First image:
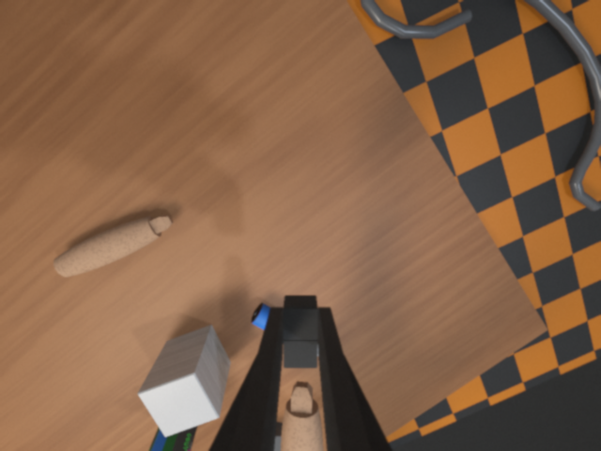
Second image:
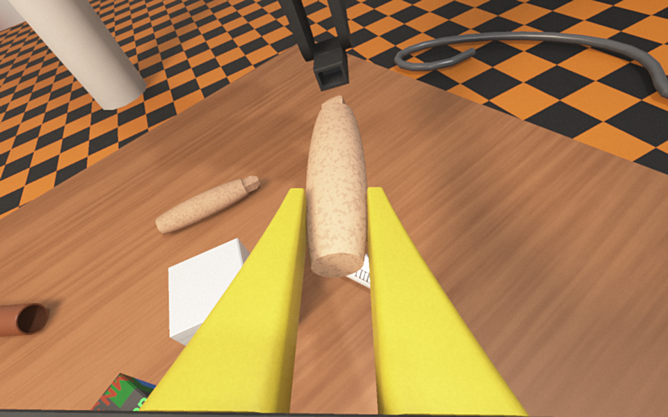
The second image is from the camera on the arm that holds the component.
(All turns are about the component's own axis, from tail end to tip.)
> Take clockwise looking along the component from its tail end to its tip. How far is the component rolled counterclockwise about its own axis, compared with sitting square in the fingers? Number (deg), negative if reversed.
22.6

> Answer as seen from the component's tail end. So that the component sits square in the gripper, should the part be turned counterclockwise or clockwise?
clockwise

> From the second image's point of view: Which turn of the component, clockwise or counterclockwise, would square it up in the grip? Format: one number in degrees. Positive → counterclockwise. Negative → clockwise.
-22.6

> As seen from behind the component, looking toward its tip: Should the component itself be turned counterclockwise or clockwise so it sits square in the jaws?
clockwise
